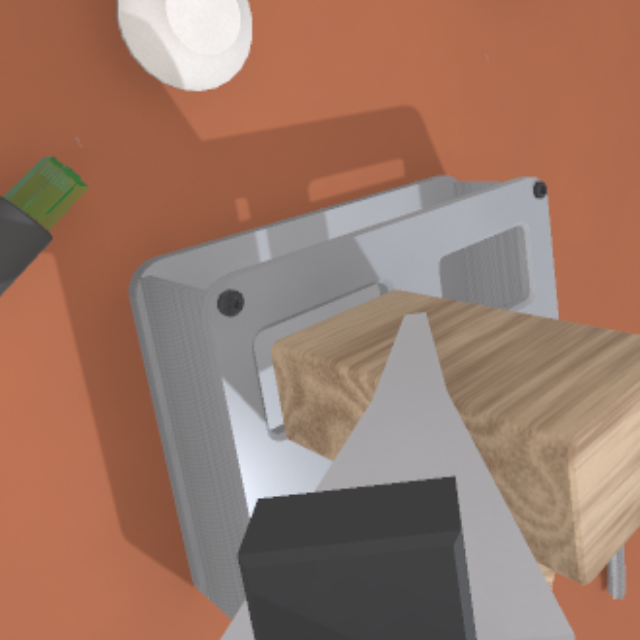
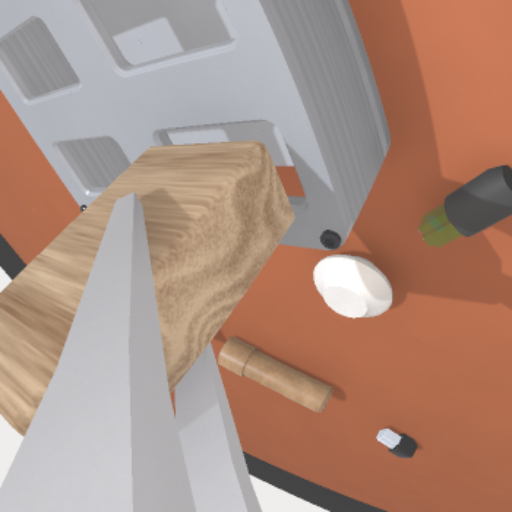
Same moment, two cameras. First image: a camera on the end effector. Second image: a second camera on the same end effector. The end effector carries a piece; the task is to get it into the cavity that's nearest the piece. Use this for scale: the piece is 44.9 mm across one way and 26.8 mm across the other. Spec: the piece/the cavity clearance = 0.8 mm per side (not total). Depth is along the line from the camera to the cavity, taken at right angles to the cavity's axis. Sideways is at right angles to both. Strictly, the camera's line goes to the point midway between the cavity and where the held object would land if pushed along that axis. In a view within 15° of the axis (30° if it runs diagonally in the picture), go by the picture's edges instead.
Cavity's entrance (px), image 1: (336, 354)
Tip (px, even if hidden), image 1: (346, 359)
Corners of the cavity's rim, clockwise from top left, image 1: (254, 336), (389, 280), (402, 369), (274, 440)
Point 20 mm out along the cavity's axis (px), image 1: (385, 370)
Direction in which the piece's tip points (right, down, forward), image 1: [-0.70, -0.05, 0.71]
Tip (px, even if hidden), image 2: (218, 179)
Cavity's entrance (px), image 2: (225, 168)
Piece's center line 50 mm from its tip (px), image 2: (106, 308)
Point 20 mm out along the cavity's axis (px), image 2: (187, 212)
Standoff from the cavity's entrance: 5 mm
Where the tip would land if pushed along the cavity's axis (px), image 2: (227, 168)
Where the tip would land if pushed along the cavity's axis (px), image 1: (333, 355)
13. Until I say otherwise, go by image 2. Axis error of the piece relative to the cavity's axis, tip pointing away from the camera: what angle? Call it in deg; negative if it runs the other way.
0.0
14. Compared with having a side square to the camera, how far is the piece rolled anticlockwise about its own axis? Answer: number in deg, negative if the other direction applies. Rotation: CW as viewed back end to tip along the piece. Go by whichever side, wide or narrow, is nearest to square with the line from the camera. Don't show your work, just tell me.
-35.8
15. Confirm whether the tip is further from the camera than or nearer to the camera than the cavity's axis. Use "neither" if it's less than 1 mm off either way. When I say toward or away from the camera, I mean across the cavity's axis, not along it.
neither
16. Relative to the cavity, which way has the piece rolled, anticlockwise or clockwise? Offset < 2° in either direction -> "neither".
neither
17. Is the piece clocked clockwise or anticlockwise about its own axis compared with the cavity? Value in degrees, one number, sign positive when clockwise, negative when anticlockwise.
0.0
